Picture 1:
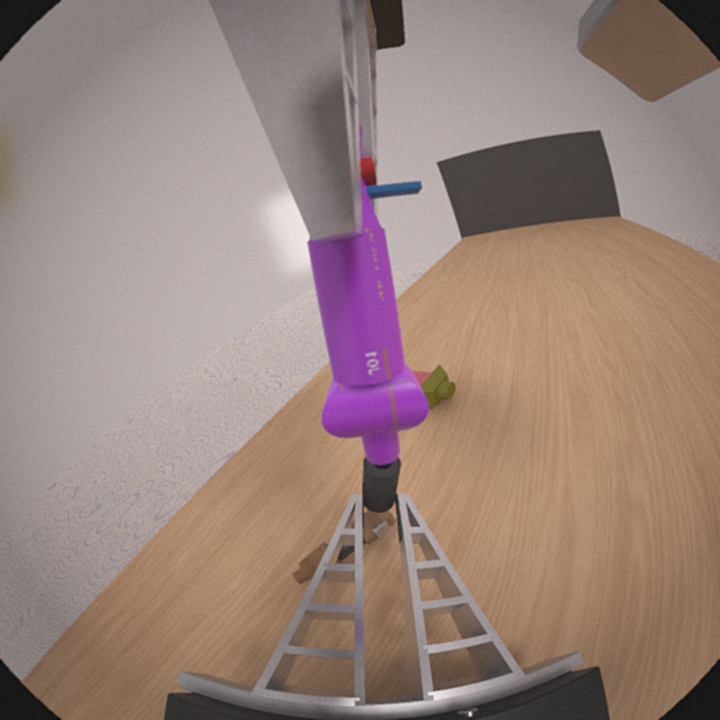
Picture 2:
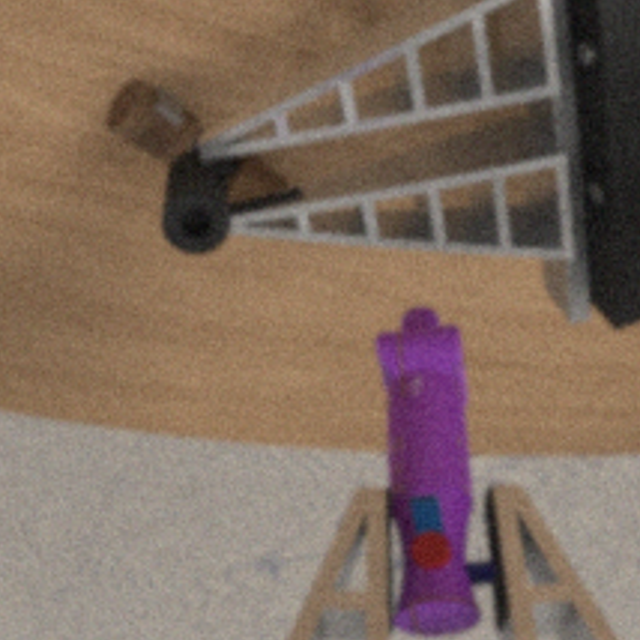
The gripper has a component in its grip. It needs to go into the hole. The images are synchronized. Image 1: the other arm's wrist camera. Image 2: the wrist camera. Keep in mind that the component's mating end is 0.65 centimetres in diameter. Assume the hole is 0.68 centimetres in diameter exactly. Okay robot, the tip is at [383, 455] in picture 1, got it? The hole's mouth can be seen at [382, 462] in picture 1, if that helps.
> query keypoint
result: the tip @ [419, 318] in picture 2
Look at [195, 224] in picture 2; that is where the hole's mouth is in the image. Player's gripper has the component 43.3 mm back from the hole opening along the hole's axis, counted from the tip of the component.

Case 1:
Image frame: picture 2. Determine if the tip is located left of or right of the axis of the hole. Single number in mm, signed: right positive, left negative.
38.2
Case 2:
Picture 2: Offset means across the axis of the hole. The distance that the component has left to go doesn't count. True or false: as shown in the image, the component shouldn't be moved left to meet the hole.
False
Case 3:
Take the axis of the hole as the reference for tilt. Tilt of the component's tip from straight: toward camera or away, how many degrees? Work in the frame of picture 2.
Toward, 11°
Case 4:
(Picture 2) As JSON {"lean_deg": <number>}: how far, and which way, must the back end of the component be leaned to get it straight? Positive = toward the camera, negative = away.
{"lean_deg": 11}
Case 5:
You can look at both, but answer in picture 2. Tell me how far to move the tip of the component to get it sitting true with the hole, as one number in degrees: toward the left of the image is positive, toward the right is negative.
10°
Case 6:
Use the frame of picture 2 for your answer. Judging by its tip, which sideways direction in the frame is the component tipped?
Right
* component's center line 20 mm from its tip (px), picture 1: [365, 350]
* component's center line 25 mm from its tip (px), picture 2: [427, 437]
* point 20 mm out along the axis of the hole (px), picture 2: [193, 272]
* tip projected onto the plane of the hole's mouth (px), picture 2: [377, 208]
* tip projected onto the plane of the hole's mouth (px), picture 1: [371, 554]
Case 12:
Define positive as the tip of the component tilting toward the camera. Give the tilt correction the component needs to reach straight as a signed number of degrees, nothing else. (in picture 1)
-9
